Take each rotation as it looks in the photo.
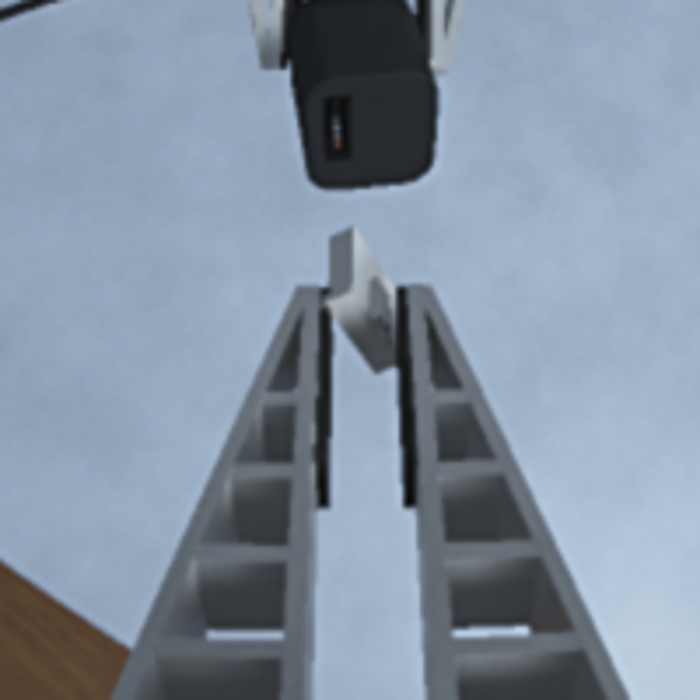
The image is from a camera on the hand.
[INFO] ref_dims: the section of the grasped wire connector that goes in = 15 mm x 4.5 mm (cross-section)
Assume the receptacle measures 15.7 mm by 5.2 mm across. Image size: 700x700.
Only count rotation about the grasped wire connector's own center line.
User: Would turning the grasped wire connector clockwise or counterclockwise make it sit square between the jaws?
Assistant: clockwise

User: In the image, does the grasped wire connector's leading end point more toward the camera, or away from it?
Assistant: away

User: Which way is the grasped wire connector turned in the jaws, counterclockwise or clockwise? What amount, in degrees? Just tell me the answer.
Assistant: 28 degrees counterclockwise
